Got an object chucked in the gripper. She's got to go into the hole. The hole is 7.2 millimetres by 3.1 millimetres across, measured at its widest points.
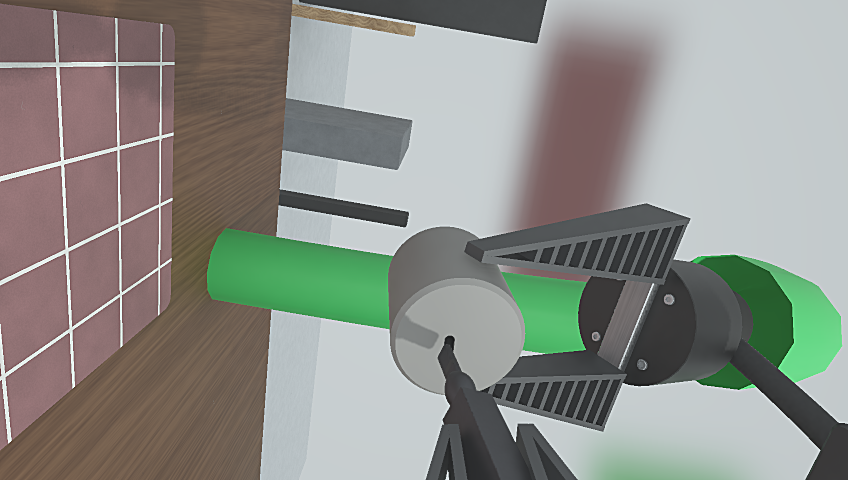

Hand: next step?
Tilt the object's rear end 7° left and 4° to the near side, pivoting on its tip. Turn it 20° counterclockwise, as seen from its rear end. Shift the object 0.21 cm right and 0.08 cm to the far side. Then slide it straight in.
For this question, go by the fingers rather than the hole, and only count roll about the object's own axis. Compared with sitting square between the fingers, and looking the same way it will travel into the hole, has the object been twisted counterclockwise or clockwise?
clockwise
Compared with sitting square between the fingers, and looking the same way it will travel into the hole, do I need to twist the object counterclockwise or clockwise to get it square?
counterclockwise
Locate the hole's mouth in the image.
[449, 345]
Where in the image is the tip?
[443, 352]
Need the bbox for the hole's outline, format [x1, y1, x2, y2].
[443, 336, 454, 354]
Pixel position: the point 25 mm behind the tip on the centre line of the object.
[465, 403]
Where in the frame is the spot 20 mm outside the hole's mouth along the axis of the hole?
[457, 381]
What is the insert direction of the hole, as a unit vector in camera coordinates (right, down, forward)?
[-0.08, -0.36, 0.93]
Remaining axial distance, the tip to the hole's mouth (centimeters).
0.45 cm
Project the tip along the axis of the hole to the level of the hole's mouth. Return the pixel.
[442, 344]
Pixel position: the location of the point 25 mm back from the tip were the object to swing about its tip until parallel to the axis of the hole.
[453, 401]
